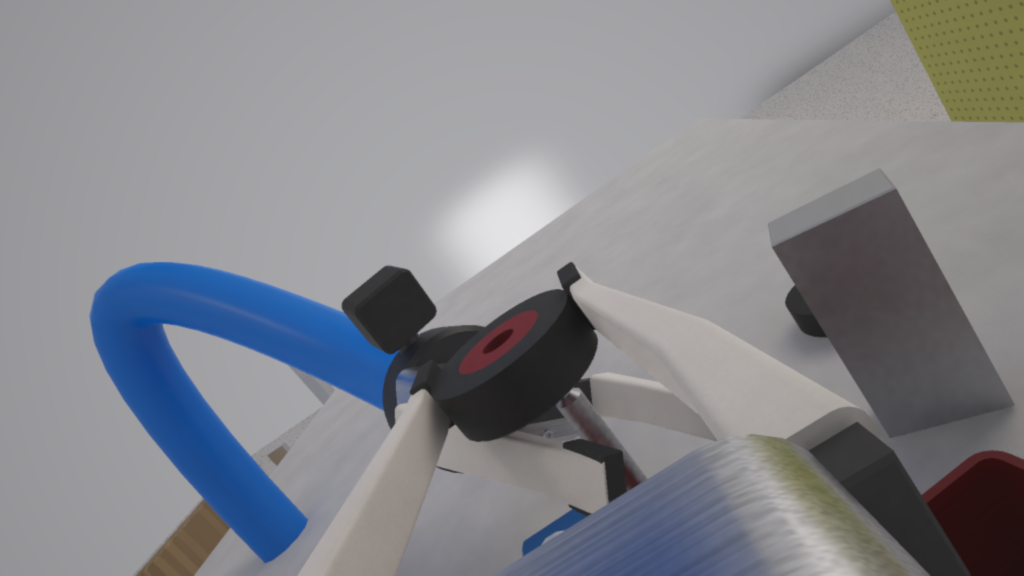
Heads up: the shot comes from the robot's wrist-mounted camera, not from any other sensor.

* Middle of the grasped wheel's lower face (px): (530, 383)
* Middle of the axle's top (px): (564, 393)
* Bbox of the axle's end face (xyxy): [557, 387, 571, 398]
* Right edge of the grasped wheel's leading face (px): (594, 332)
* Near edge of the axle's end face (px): (566, 395)
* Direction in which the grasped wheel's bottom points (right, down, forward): [0.59, 0.78, 0.21]
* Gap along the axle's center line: 11.7 mm
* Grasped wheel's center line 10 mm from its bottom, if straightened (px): (509, 356)
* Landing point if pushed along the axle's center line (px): (554, 413)

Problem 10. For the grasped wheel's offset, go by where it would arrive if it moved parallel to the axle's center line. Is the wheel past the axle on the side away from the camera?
No

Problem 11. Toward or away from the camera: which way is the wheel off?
Toward the camera

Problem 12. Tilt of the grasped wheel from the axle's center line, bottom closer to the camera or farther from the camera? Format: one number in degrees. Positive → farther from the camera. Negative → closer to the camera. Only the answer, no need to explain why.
0

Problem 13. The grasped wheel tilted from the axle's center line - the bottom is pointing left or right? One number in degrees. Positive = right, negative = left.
0

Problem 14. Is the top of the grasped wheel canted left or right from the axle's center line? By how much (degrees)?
0°
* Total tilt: 0°
